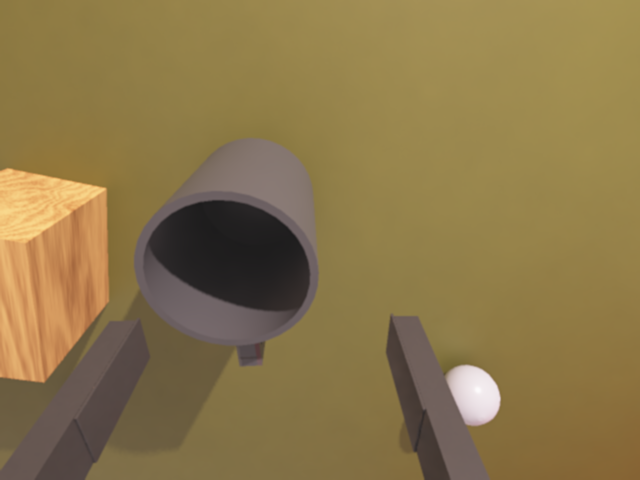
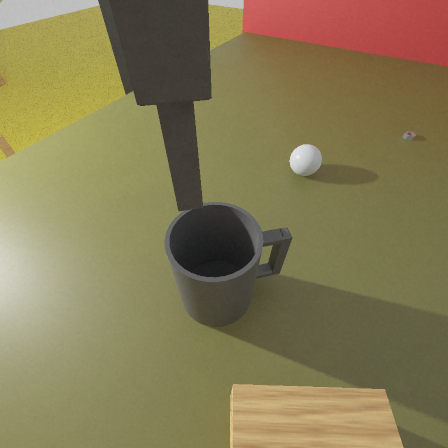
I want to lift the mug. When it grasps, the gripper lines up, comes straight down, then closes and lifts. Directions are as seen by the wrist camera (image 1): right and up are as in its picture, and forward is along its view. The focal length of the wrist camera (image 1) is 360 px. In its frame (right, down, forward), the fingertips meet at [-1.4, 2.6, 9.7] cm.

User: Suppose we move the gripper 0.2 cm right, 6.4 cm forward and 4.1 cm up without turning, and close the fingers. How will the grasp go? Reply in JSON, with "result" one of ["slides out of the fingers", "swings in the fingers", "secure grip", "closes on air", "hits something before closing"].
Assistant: {"result": "secure grip"}
